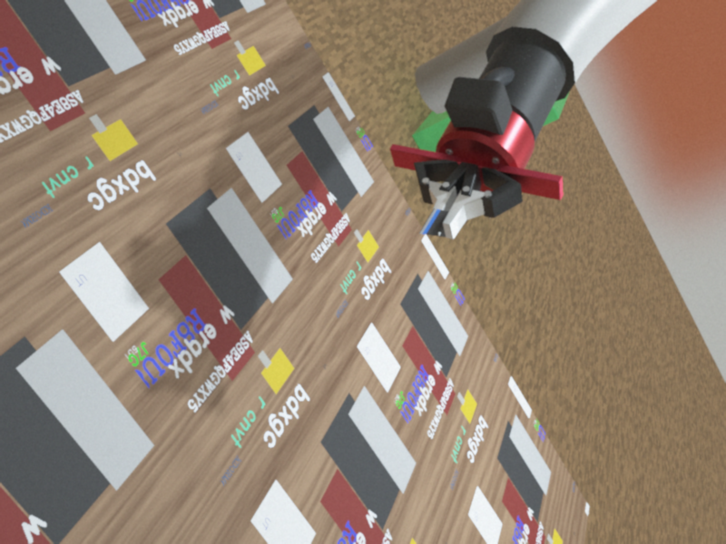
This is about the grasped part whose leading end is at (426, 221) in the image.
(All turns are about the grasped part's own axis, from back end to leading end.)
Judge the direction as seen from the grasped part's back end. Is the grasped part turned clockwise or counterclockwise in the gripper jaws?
Counterclockwise
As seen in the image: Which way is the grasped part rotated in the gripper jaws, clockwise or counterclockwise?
Clockwise
